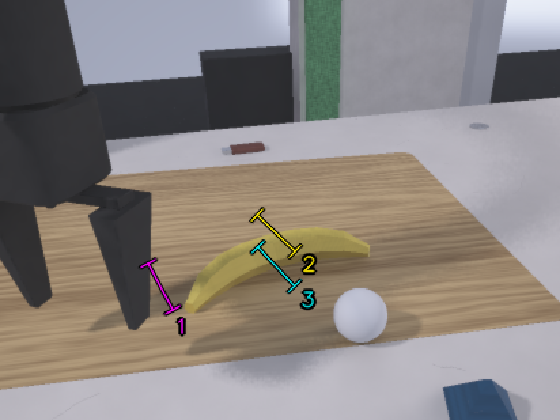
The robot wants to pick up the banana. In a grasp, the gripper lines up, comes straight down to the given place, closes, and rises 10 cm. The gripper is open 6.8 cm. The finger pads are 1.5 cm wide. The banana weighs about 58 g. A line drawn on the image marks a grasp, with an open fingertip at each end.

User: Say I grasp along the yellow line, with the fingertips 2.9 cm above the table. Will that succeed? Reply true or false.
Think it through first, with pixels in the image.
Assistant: Open fingertips: (257, 215) and (295, 251)
Way in: clear.
Between the pads: nothing. They close 0.5 cm short of it.
Answer: false
